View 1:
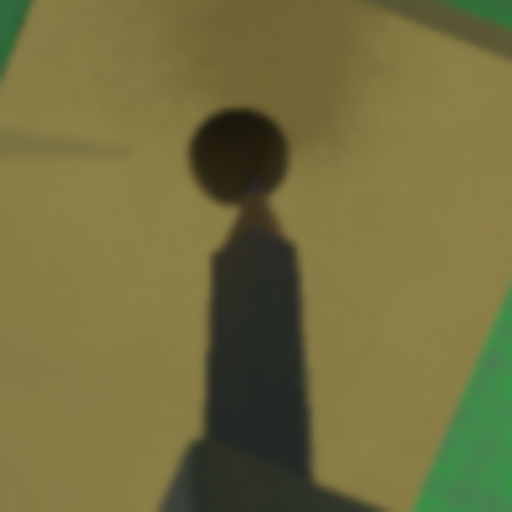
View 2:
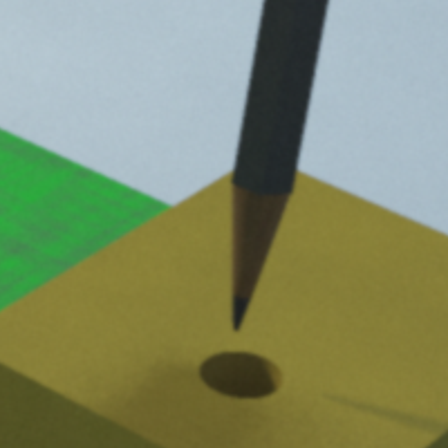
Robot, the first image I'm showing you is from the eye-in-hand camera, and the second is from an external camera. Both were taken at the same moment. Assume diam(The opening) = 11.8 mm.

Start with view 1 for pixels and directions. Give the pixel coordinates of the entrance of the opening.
(238, 157)
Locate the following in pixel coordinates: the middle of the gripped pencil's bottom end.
(256, 184)
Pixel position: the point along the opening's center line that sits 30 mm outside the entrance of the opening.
(242, 227)
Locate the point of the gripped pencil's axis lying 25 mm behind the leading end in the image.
(257, 280)
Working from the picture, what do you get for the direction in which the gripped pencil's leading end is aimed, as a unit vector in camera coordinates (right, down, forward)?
[-0.01, -0.26, 0.96]
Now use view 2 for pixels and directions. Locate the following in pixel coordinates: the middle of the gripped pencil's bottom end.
(235, 329)
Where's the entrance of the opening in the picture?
(241, 374)
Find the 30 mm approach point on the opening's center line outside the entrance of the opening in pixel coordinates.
(266, 192)
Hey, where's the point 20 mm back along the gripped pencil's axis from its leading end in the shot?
(259, 200)
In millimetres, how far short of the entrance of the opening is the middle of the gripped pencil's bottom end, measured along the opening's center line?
6 mm
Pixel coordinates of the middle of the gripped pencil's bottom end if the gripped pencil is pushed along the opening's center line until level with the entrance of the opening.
(231, 365)
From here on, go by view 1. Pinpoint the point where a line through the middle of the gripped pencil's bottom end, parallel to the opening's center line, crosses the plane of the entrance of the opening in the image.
(254, 171)
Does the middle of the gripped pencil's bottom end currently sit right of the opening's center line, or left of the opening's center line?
right
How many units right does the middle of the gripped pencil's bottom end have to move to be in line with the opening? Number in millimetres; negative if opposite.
-2
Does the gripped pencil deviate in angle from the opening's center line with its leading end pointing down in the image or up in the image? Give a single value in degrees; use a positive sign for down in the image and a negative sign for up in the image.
-8
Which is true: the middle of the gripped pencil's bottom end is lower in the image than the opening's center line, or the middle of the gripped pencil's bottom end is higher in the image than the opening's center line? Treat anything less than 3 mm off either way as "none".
none
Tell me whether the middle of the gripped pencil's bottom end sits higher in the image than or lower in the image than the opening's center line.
lower
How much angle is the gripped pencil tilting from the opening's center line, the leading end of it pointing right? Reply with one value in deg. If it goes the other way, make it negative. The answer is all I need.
1
